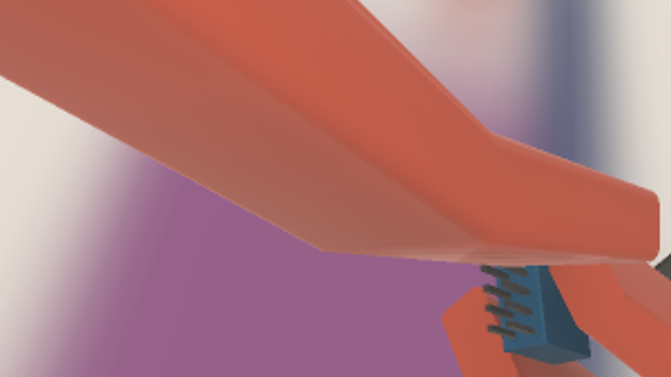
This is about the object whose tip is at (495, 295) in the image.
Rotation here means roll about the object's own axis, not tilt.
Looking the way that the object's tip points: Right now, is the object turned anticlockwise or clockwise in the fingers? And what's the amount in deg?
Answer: 27.3 degrees anticlockwise
